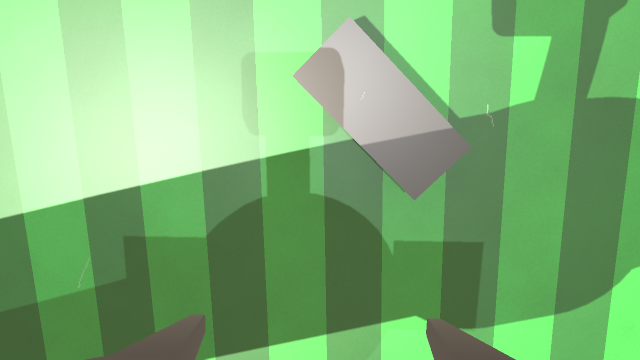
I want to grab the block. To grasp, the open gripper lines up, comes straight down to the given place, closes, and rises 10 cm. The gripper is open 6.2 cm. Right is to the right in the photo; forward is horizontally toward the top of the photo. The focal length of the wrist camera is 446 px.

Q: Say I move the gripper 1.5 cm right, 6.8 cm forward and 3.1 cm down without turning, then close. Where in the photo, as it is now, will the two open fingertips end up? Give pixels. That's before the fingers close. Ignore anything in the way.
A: [266, 75] and [461, 79]

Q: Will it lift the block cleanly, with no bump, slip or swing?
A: Yes.
